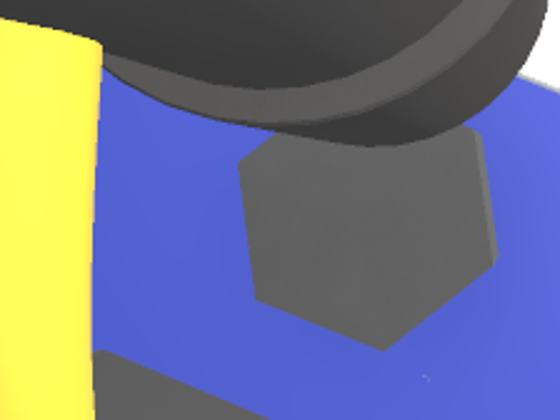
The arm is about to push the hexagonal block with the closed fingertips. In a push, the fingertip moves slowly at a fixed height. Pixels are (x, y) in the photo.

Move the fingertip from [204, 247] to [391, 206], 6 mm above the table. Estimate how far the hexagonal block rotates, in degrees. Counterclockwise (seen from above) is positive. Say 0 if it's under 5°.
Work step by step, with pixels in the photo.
In the photo, it goes mostly right.
The center of mass is at [376, 212]. Projected to the push's height, it's at [384, 210].
The push's line passes through the center of mass.
Pushing right, through the center of mass, slides it with almost no turn.
Answer: 0
